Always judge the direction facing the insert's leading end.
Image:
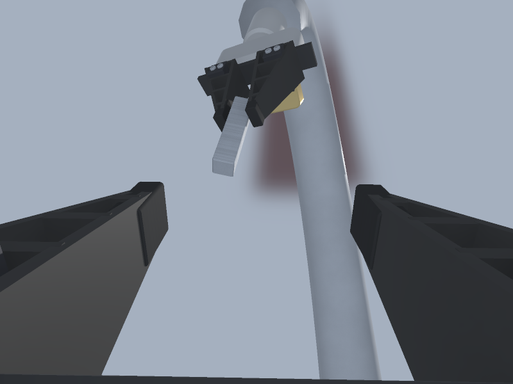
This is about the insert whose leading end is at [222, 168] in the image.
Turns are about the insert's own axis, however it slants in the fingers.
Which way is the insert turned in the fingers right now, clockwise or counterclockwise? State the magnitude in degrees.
clockwise, 29°
